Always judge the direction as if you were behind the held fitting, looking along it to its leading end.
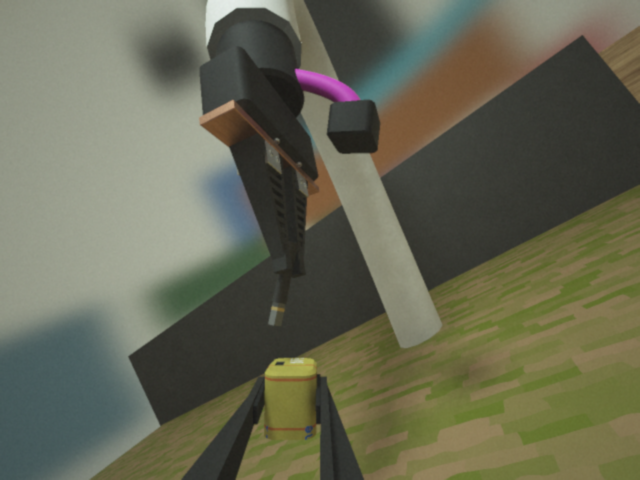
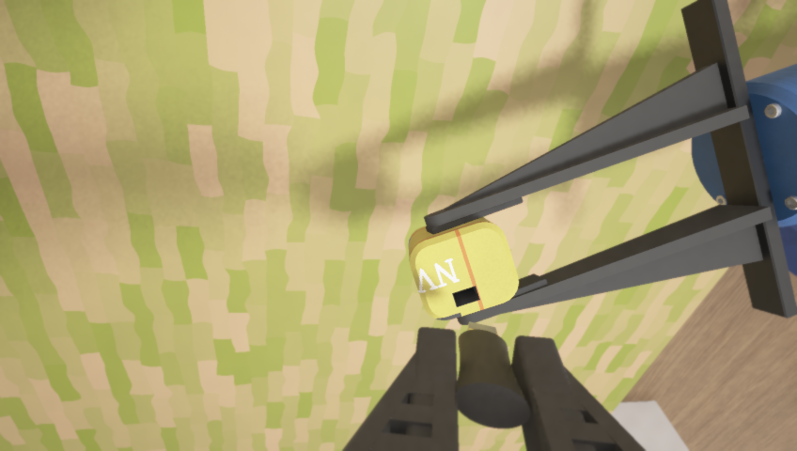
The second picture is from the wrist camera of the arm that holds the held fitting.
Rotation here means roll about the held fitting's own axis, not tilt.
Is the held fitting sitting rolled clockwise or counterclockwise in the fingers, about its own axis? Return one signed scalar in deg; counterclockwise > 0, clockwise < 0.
-6
